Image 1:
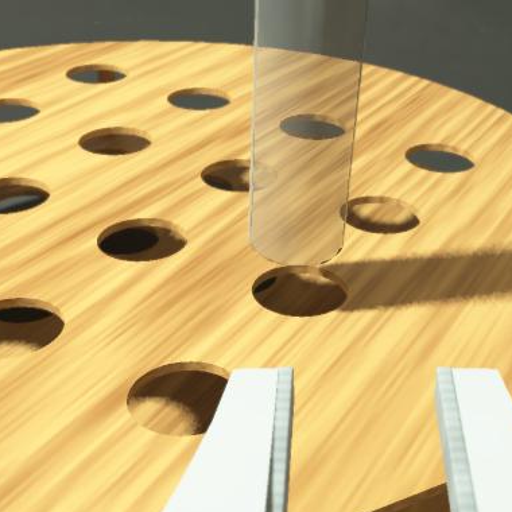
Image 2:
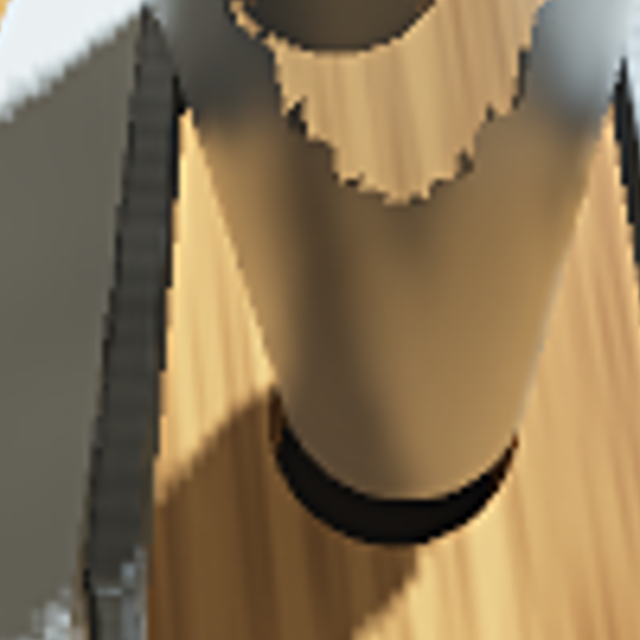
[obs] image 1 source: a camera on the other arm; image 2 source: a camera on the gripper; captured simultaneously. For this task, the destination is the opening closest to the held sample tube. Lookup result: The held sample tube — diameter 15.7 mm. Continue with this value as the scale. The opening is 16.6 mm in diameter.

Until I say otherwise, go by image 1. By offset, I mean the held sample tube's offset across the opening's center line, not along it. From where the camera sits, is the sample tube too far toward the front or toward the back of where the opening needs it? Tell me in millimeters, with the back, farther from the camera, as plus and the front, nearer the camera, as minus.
-0.7 mm
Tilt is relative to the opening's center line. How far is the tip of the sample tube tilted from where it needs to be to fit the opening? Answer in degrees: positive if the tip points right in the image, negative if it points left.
-2°
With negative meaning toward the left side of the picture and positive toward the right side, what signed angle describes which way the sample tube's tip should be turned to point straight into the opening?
+2°
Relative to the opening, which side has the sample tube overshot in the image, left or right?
Left
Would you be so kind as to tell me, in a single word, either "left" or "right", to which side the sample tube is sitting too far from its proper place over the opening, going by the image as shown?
left
